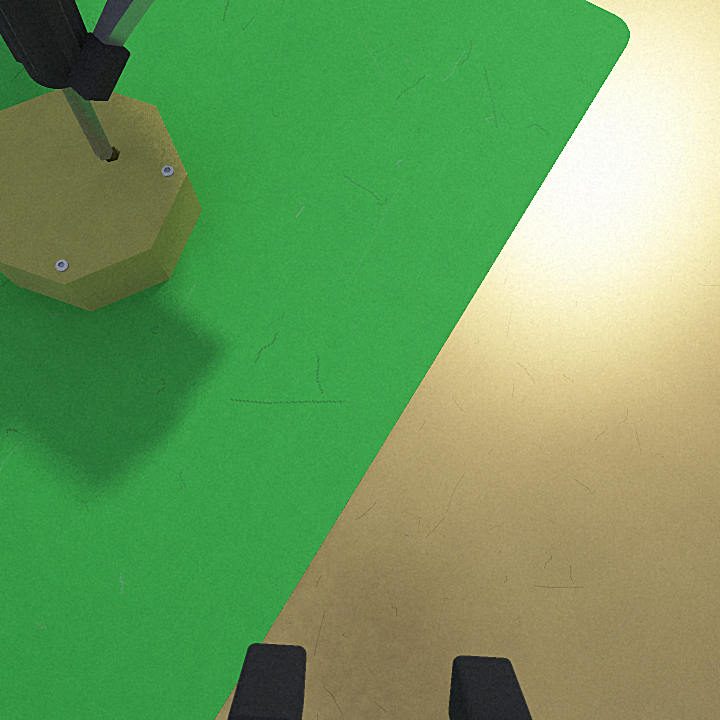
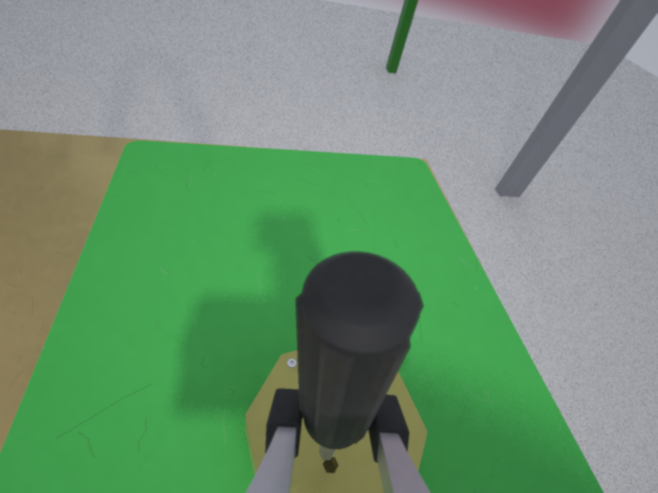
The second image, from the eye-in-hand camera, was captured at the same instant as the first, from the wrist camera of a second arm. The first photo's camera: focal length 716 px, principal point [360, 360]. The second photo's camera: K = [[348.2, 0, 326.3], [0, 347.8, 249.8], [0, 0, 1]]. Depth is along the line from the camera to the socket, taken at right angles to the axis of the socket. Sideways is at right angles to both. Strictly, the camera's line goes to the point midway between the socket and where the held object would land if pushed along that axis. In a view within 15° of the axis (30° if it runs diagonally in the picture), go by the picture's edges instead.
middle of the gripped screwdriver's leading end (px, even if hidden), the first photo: [104, 153]
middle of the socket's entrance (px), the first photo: [111, 154]
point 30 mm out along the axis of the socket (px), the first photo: [85, 109]
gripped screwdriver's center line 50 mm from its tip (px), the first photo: [68, 79]
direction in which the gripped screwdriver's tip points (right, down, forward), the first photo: [-0.10, 0.22, 0.97]
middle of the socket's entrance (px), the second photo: [330, 464]
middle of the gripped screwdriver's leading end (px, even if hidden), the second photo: [326, 452]
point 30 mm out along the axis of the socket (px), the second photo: [343, 450]
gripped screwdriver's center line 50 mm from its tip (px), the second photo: [333, 422]
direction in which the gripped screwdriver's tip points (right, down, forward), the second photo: [-0.05, 0.65, 0.76]
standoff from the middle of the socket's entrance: 8.0 mm
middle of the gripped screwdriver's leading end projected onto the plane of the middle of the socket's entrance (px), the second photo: [323, 456]
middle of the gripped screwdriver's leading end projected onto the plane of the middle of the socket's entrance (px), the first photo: [110, 164]

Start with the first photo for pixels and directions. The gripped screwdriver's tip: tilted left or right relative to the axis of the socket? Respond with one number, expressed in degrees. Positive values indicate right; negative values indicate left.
-3

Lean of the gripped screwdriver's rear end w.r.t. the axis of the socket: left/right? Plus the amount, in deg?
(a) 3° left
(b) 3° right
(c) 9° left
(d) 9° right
b

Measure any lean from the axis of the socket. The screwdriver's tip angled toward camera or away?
away

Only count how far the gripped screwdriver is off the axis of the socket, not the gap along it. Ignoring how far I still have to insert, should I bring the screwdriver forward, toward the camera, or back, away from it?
I should bring it back.

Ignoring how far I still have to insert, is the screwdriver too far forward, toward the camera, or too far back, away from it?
It's too far forward.
